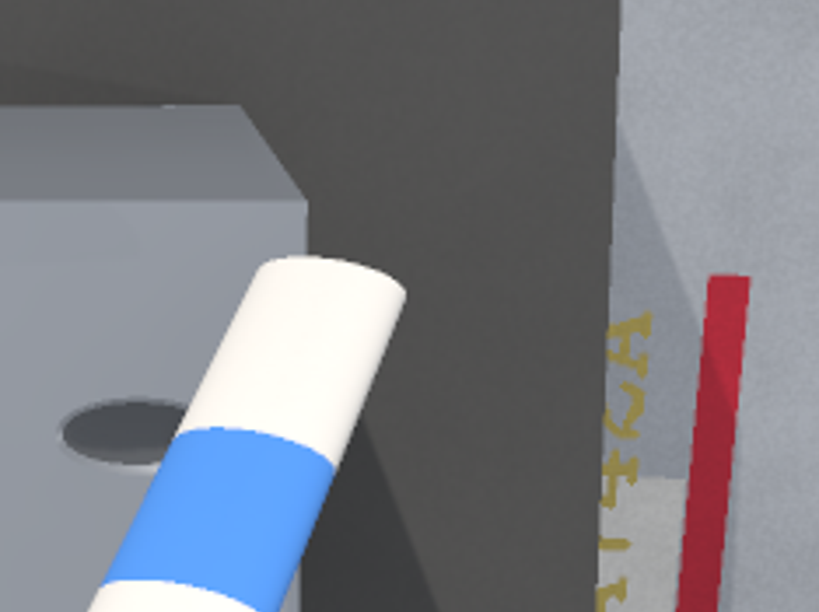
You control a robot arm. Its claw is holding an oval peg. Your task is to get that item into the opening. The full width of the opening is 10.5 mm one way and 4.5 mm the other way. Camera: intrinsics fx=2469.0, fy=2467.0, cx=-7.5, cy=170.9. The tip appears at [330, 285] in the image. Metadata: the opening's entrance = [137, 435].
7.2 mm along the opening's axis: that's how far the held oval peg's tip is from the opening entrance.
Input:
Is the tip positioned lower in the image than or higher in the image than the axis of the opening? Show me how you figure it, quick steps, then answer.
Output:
Tip at [330, 285], opening at [137, 435]
Gap along the axis ≈ 7.2 mm
Pushed straight in, it lands at [316, 262]
Its miss has a component of 173.0 px toward the top of the picture
Scale that way ≈ 14.11 px/mm
Offset = 173.0 / 14.11 = 12.3 mm
Answer: Higher
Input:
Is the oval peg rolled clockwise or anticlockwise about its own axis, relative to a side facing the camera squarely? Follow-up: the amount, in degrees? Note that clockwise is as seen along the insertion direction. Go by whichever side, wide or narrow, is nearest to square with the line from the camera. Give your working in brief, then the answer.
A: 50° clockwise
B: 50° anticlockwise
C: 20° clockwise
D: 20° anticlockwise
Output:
Across its tip, its midline runs from [258, 274] to [404, 295]
Square to the camera, that would run from [262, 254] to [399, 315]
So it's rolled about 20° anticlockwise
Answer: D
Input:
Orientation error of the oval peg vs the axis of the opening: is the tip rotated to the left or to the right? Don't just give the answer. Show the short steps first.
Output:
Tip at [330, 285]
30 mm back along its center line: [198, 578]
If it were straight, that would be at [405, 402]
The difference has a component of 193.0 px to the left
At about 18.2 px/mm, that's 193.0 / 18.2 = 10.6 mm
Its back end leans asin(10.6 / 30) = 21° that way, so its tip points to the right
Answer: Right
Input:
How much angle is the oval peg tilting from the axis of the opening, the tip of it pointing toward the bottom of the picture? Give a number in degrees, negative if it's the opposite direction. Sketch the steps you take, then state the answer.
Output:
Tip at [330, 285]
30 mm back along its center line: [198, 578]
If it were straight, that would be at [405, 402]
The difference has a component of 198.8 px toward the bottom of the picture
At about 17.54 px/mm, that's 198.8 / 17.54 = 11.3 mm
Its back end leans asin(11.3 / 30) = 22° that way, so its tip points toward the top of the picture
Answer: -22
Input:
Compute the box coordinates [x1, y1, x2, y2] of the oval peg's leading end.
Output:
[258, 257, 404, 312]
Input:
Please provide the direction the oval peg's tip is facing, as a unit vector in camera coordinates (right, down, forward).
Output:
[0.35, -0.51, 0.78]
